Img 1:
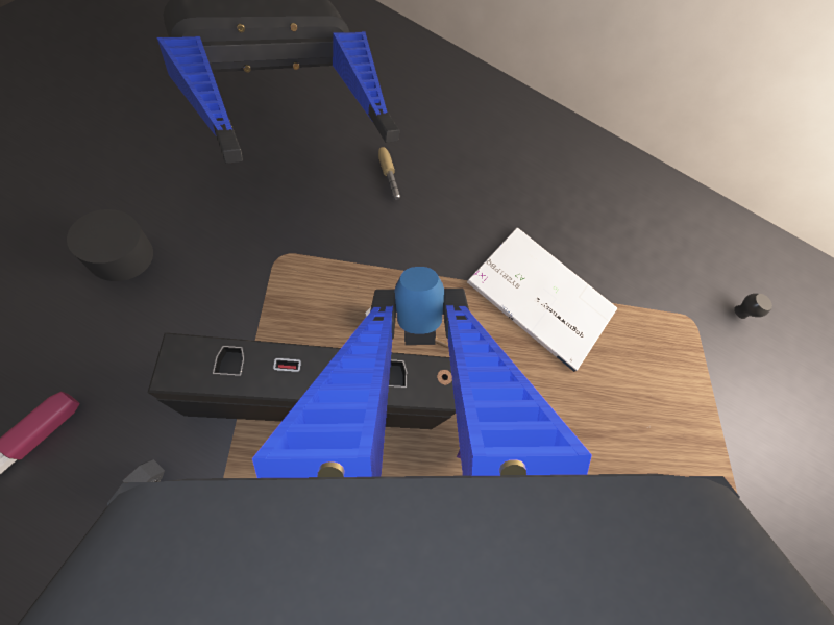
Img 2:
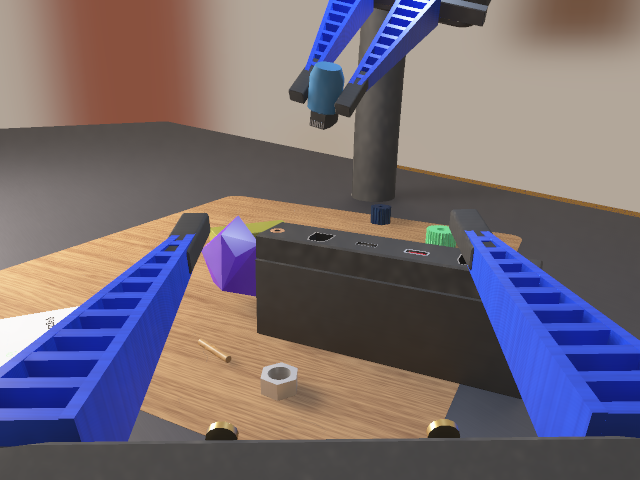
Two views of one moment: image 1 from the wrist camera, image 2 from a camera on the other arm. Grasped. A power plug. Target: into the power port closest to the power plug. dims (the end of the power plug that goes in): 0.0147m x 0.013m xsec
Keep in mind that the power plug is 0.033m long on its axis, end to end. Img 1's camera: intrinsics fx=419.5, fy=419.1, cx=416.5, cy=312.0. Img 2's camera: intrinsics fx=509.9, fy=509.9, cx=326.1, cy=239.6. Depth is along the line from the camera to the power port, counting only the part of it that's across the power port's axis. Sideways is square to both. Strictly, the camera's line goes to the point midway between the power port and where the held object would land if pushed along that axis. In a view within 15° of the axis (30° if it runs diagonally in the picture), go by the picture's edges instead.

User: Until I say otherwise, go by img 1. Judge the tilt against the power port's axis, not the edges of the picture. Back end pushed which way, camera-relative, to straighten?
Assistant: Toward the camera.
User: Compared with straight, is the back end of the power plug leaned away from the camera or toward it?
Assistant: Away from the camera
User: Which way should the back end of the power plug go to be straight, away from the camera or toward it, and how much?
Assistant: Toward the camera, 8 degrees.
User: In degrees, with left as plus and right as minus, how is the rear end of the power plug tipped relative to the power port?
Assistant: +19°
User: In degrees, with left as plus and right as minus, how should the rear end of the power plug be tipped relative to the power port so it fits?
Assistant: -19°
